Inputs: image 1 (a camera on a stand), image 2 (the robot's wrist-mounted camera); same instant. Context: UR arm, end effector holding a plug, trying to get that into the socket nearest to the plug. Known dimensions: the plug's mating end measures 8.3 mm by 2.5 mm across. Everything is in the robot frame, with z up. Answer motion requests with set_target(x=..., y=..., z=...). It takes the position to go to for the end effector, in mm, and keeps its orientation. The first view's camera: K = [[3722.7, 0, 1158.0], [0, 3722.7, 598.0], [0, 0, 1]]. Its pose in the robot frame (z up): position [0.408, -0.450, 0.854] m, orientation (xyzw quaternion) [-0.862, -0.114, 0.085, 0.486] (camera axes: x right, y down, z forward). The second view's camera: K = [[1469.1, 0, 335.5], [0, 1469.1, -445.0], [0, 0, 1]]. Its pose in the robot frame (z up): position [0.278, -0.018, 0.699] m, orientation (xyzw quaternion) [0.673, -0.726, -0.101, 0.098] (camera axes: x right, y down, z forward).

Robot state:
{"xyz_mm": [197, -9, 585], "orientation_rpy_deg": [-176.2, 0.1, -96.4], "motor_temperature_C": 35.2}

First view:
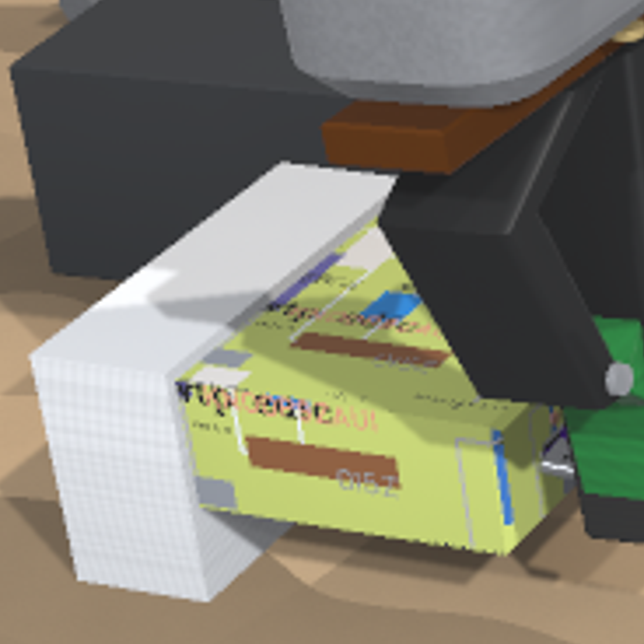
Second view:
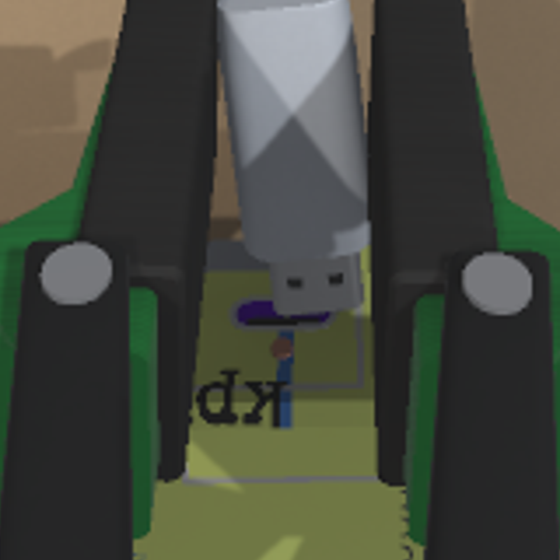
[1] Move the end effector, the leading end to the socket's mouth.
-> set_target(x=197, y=-6, z=585)

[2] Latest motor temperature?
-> 35.2 C

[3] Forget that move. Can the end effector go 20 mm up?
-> set_target(x=197, y=-9, z=605)
